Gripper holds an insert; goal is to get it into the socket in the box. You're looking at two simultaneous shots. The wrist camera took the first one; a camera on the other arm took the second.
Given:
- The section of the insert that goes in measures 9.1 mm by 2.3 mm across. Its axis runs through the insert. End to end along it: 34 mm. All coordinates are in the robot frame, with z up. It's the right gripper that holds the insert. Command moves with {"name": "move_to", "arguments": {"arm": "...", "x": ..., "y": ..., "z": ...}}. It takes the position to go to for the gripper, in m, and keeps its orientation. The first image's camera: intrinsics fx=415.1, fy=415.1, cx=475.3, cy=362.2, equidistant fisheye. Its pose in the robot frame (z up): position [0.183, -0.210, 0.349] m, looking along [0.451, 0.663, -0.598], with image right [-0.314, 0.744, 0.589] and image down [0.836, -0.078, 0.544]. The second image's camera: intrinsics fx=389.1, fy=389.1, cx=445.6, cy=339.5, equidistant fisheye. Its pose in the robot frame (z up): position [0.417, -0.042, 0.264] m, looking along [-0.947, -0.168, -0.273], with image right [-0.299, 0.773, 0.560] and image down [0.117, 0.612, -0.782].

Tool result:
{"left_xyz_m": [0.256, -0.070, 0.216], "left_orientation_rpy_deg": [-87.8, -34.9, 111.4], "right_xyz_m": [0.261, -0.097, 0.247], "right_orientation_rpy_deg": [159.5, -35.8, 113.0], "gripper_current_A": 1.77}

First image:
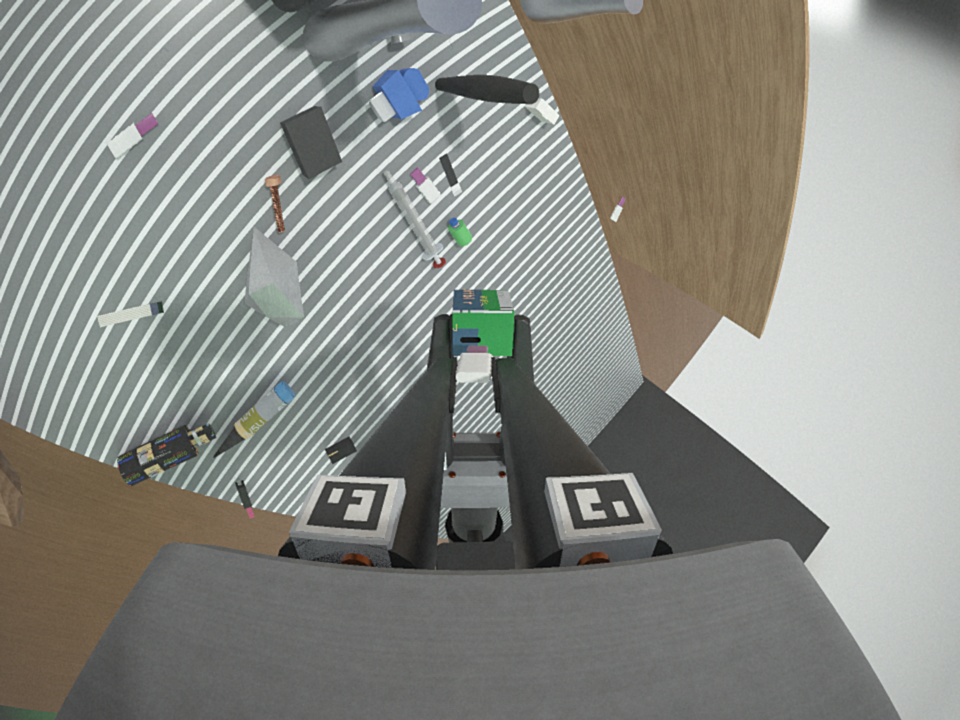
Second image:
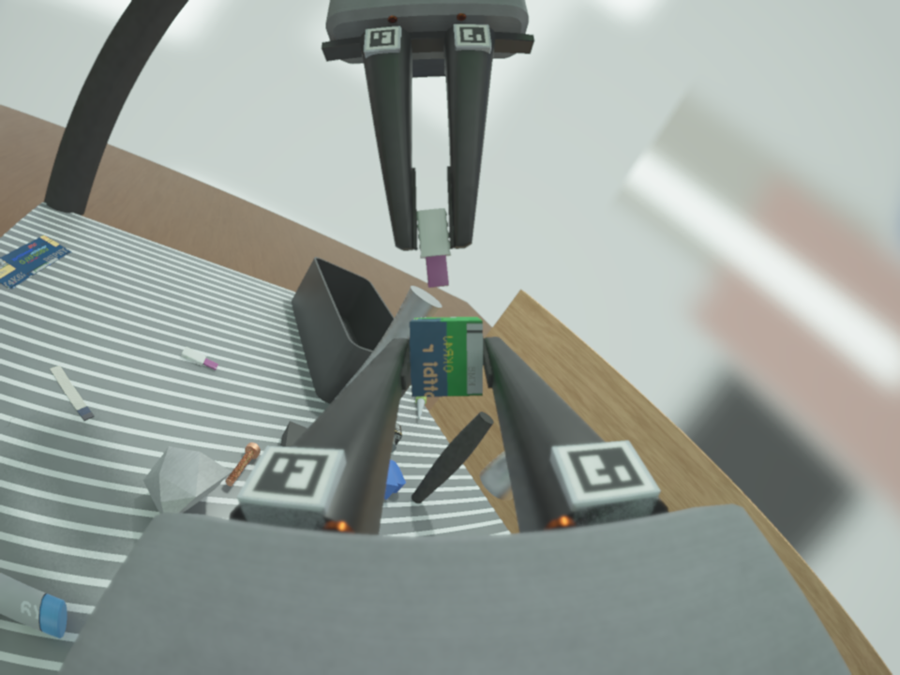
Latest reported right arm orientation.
[159.5, -35.8, 113.0]

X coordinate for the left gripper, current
0.256

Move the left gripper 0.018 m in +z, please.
{"name": "move_to", "arguments": {"arm": "left", "x": 0.256, "y": -0.070, "z": 0.234}}
